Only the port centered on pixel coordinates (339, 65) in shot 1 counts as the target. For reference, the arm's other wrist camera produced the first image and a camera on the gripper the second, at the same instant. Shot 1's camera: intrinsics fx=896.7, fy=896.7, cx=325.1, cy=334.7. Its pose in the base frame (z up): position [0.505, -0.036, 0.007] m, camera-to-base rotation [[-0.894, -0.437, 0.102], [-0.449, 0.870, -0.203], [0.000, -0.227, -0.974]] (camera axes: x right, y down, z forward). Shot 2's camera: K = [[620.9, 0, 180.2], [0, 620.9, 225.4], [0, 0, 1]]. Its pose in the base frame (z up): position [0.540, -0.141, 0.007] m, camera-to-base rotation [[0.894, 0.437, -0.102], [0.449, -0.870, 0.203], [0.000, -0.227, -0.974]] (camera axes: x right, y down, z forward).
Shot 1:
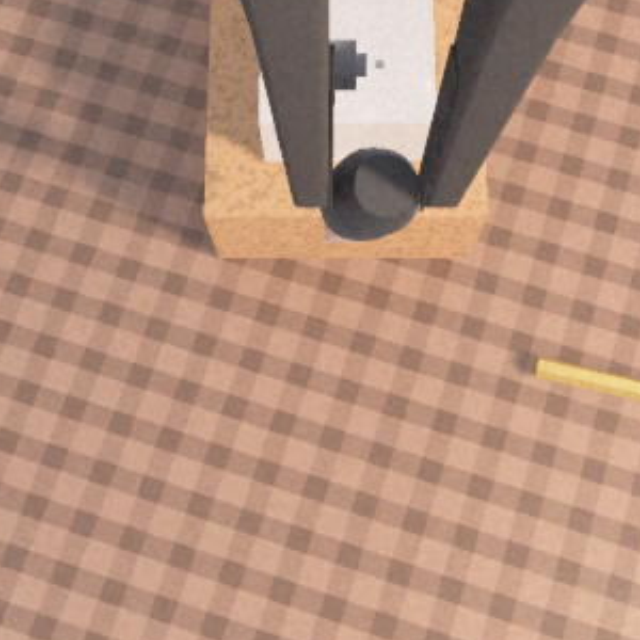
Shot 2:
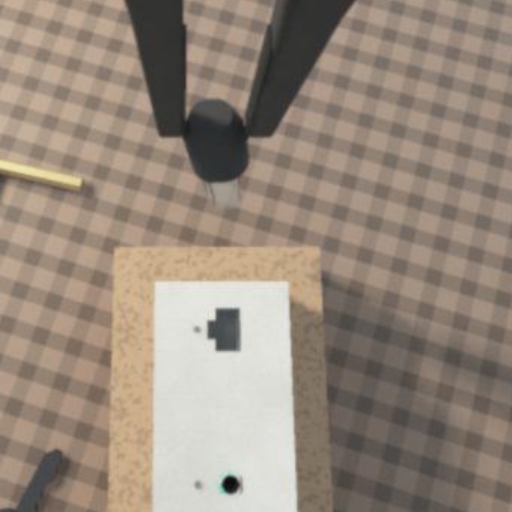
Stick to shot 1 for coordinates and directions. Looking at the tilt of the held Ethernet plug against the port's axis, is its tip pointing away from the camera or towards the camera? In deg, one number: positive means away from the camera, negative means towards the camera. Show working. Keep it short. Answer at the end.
Tip at (342, 211)
30 mm back along its center line: (380, 188)
If it were straight, that would be at (346, 143)
The difference has a component of 40.4 px towards the camera
At about 5.88 px/mm, that's 40.4 / 5.88 = 6.9 mm
Its back end leans asin(6.9 / 30) = 13° that way, so its tip points away from the camera
Answer: +13

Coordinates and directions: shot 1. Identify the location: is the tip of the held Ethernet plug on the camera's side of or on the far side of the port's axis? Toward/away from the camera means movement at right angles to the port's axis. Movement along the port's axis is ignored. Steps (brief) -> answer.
Tip at (342, 211), port at (339, 65)
Gap along the axis ≈ 9.9 mm
Pushed straight in, it lands at (341, 229)
Its miss has a component of 164.4 px towards the camera
Scale that way ≈ 4.49 px/mm
Offset = 164.4 / 4.49 = 36.6 mm
Answer: camera's side

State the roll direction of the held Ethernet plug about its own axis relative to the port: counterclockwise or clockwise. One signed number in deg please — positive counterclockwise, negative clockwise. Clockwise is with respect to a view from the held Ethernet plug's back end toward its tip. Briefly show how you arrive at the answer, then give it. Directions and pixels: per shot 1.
Across its tip, its midline runs from (341, 242) to (343, 181)
Matched to the port, that would run from (341, 242) to (343, 181)
So it's rolled about 0°
Answer: 0

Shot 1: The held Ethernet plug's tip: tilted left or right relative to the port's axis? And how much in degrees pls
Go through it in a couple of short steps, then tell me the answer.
Tip at (342, 211)
30 mm back along its center line: (380, 188)
If it were straight, that would be at (346, 143)
The difference has a component of 36.2 px right
At about 6.32 px/mm, that's 36.2 / 6.32 = 5.7 mm
Its back end leans asin(5.7 / 30) = 11° that way, so its tip points left
Answer: 11 degrees left
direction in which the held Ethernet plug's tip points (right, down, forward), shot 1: [-0.18, -0.01, 0.98]
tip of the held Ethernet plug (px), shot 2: (227, 189)
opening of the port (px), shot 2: (228, 329)
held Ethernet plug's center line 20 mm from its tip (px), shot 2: (218, 148)
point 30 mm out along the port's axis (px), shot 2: (237, 320)
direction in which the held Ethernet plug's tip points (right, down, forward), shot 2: [0.18, 0.45, 0.88]
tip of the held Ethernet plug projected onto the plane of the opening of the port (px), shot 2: (225, 199)

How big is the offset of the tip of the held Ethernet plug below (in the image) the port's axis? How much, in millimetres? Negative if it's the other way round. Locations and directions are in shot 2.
-36.7

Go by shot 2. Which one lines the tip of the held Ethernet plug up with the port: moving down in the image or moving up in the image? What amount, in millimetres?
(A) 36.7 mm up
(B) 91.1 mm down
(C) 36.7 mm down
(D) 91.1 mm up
C

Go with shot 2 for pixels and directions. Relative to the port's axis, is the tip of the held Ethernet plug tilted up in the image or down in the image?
down

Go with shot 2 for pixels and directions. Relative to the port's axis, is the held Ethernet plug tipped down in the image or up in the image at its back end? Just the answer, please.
up
